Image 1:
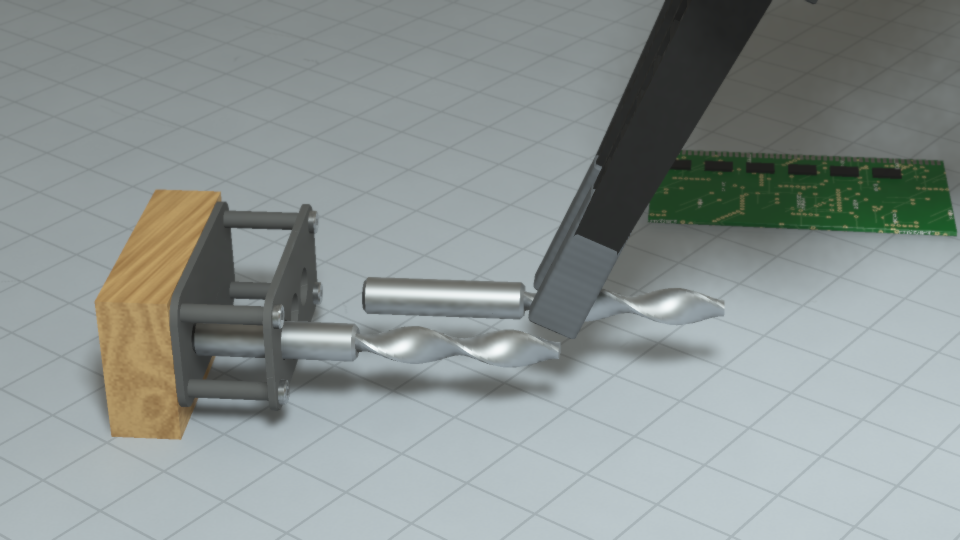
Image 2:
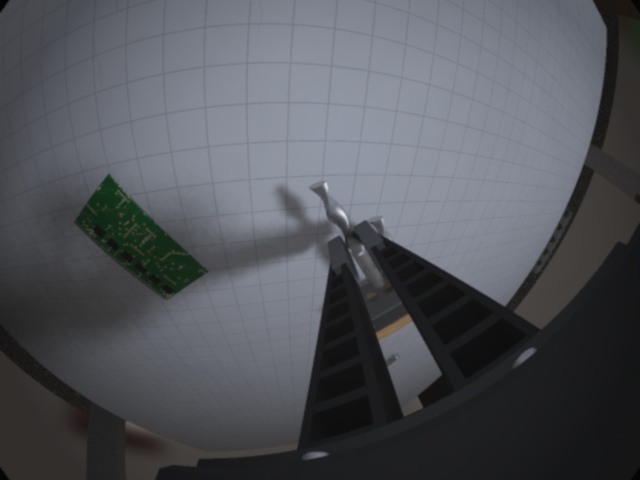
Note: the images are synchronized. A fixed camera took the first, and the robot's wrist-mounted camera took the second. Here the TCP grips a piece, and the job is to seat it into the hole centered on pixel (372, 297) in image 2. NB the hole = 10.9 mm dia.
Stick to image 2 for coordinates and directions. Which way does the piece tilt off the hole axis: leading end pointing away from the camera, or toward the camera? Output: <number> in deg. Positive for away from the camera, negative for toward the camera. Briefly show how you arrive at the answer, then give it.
If it were straight, the piece would be seen about 35° from end-on
It's seen about 35° from end-on
Its back end leans 35 - 35 = 0°
Final answer: 0
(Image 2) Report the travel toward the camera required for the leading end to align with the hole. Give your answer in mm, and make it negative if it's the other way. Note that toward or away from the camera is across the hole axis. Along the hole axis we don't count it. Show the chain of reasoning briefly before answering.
Image 2: leading end at x=377, y=283, hole at x=372, y=297
Image 1: leading end at x=364, y=295, hole at x=303, y=286
Let g be the gap along the axis, d the offset away from image 2's camera, and s the offset to the right in image 2
s ≈ 9.8 mm
In image 2 it looks 6.3 mm out along the axis: 0.54 g + 0.84 d - 0.04 s = 6.3
In image 1 it looks 16.6 mm out along the axis: 0.98 g + 0.1 d - 0.15 s = 16.6
Solving: g = 18.9 mm, d = -4.2 mm
Final answer: -4.2
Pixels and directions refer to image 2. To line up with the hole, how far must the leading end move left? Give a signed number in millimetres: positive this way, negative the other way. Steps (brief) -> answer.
Leading end at x=377, y=283, hole at x=372, y=297
Gap along the axis ≈ 18.8 mm
Pushed straight in, it lands at x=384, y=294
Its miss has a component of 11.7 px right
Scale that way ≈ 1.2 px/mm
Offset = 11.7 / 1.2 = 9.8 mm
Final answer: 9.8
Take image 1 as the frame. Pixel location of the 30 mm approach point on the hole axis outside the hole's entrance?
x=409, y=290
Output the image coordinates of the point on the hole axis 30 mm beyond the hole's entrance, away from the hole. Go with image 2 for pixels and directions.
x=360, y=279
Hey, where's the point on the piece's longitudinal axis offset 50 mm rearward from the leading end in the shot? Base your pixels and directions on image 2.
x=354, y=243
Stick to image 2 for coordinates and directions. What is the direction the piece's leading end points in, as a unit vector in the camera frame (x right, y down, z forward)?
[0.47, 0.62, 0.63]
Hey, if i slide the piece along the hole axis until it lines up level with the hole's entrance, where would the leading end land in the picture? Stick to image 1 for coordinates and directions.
x=296, y=292
